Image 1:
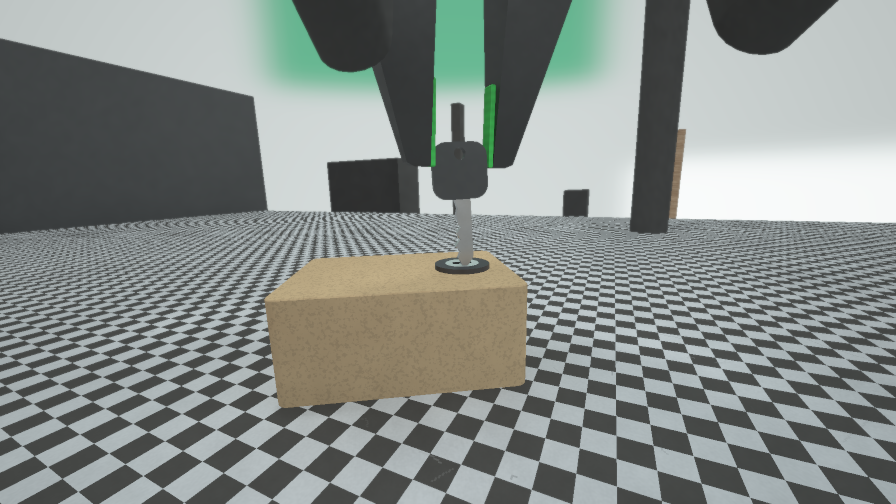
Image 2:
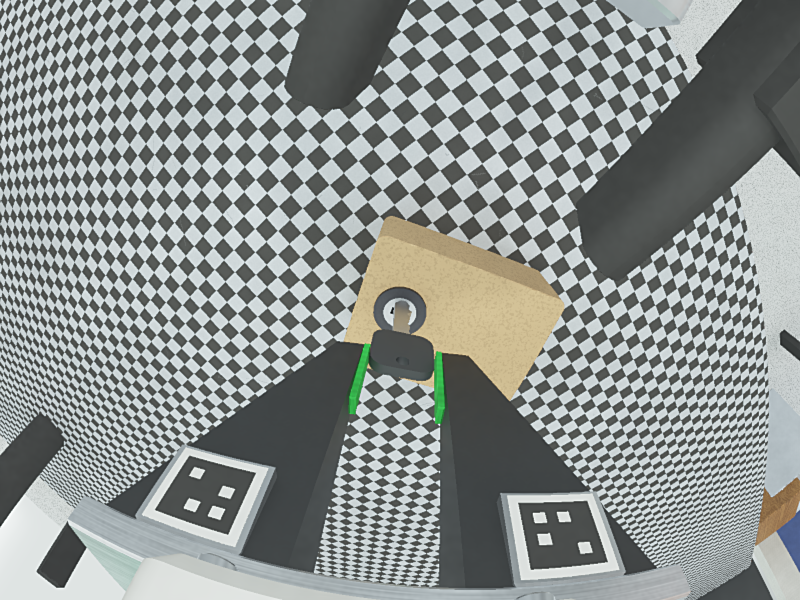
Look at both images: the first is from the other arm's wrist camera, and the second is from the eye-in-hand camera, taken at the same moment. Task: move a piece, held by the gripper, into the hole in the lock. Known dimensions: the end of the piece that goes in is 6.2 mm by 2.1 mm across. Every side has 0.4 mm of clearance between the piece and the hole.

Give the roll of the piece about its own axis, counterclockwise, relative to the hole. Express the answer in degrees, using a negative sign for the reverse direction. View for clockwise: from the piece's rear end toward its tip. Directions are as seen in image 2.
+6
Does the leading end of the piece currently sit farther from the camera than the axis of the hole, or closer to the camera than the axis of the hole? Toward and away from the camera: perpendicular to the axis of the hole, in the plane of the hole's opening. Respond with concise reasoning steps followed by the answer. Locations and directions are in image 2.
Image 2: tip at [402, 303], hole at [399, 313]
Image 1: tip at [464, 264], hole at [461, 262]
Let g be the gap along the axis, d the offset away from image 2's camera, and s the offset to the right in image 2
s ≈ 0.8 mm
In image 2 it looks -3.7 mm out along the axis: 0.45 g + 0.89 d - 0.01 s = -3.7
In image 1 it looks -0.8 mm out along the axis: 0.97 g + 0.21 d - 0.09 s = -0.8
Solving: g = 0.2 mm, d = -4.2 mm
Answer: Closer
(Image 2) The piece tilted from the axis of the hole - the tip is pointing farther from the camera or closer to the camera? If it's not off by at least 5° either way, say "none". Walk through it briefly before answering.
Tip at [402, 303]
30 mm back along its center line: [402, 349]
If it were straight, that would be at [399, 345]
The difference has a component of 3.1 px farther from the camera
At about 2.85 px/mm, that's 3.1 / 2.85 = 1.1 mm
Its rear end leans asin(1.1 / 30) = 2° that way, so its tip points closer to the camera
Answer: none
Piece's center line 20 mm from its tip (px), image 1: [461, 208]
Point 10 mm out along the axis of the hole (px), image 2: [398, 325]
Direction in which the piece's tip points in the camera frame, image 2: [0.01, -0.45, 0.89]
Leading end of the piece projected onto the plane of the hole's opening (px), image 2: [402, 302]
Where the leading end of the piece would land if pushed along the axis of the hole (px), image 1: [464, 265]
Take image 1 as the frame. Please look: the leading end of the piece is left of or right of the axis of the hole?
Right
